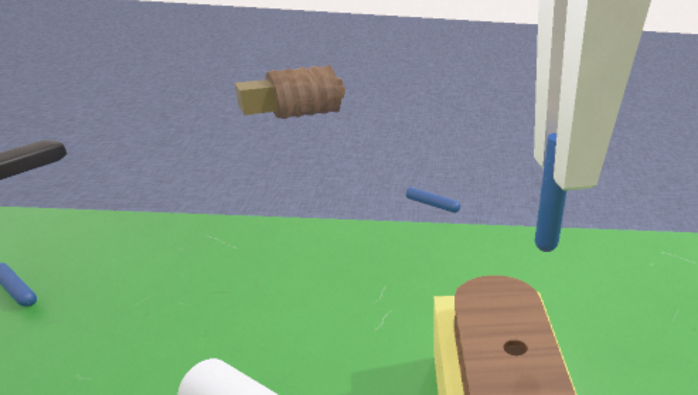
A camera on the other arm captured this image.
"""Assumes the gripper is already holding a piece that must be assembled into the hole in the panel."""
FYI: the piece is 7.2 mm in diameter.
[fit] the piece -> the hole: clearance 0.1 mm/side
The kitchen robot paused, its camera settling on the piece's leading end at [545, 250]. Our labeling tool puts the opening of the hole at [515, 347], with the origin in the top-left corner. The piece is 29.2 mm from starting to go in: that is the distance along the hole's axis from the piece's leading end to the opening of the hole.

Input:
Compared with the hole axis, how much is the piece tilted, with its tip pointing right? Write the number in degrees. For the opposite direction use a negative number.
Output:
-1
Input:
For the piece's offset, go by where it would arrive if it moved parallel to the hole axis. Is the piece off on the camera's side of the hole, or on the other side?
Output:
the other side
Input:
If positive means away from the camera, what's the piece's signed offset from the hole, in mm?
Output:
+11.5 mm
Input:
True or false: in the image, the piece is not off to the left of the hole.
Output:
True
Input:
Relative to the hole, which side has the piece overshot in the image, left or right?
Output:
Right
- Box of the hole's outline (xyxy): [503, 339, 527, 355]
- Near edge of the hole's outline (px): [514, 355]
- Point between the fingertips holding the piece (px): [563, 175]
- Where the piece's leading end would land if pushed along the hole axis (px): [535, 326]
